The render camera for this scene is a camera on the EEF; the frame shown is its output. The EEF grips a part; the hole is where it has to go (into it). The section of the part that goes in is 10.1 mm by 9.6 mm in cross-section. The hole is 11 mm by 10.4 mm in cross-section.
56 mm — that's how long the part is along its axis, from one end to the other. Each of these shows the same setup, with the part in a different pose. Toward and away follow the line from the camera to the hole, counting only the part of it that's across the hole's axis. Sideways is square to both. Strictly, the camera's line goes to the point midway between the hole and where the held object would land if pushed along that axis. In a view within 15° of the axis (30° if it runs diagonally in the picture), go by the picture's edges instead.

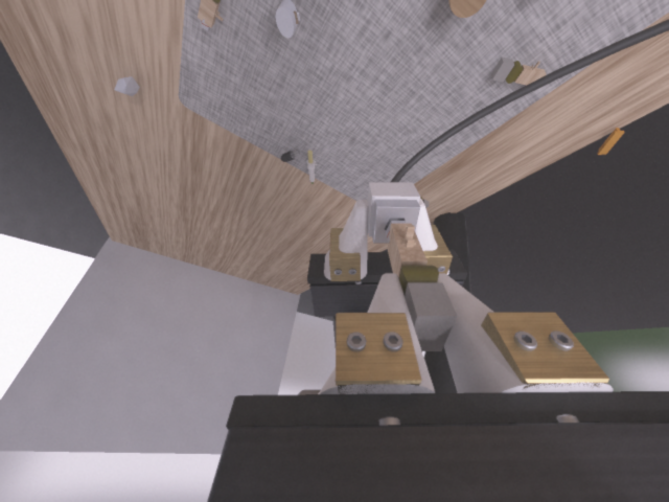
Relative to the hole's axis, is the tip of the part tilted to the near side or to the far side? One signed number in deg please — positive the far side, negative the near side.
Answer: 0

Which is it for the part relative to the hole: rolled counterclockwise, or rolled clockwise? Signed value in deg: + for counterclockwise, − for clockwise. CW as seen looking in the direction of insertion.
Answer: 0

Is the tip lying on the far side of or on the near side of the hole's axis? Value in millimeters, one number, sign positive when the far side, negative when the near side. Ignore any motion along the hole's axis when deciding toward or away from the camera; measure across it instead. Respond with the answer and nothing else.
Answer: 0
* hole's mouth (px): (395, 226)
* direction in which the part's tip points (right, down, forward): [-0.01, -0.60, 0.80]
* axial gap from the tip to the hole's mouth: 2 mm

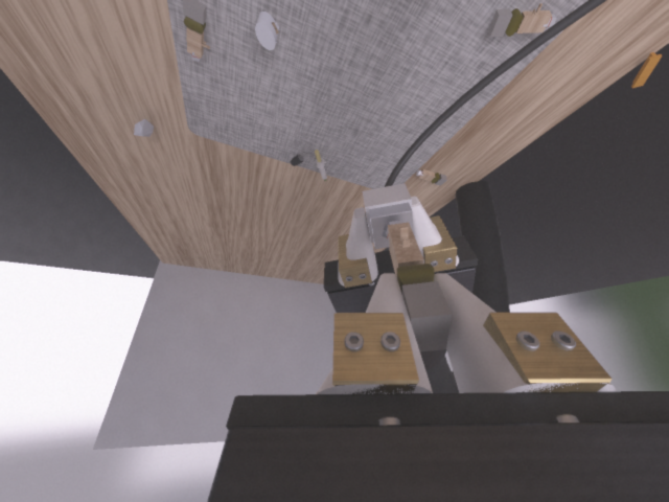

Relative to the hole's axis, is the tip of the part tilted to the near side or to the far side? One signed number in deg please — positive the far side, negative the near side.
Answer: 3

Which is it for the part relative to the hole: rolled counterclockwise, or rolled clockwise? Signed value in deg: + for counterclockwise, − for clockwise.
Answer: -2

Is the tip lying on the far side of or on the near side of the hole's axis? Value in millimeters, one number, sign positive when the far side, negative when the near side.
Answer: -4
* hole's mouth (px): (392, 231)
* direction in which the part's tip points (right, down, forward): [-0.01, -0.60, 0.80]
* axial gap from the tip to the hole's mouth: 4 mm

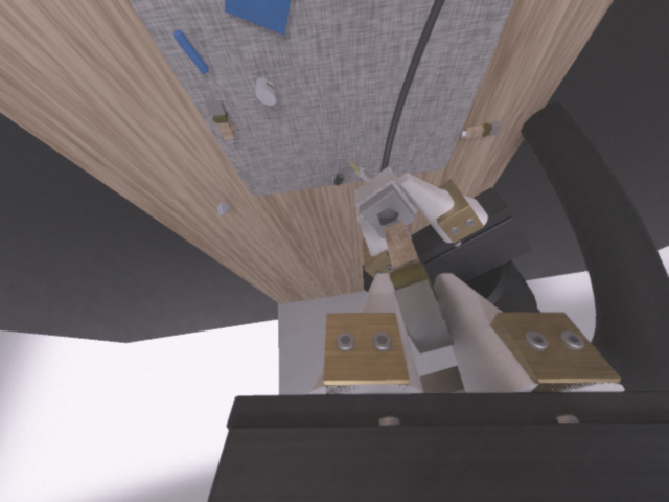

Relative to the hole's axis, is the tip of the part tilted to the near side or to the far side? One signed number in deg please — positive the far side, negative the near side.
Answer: 1

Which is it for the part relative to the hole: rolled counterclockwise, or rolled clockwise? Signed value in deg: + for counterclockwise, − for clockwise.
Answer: -12

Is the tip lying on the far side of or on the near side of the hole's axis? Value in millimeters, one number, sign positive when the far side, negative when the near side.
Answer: 2
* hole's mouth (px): (387, 217)
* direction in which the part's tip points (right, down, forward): [-0.01, -0.60, 0.80]
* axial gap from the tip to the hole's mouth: 8 mm
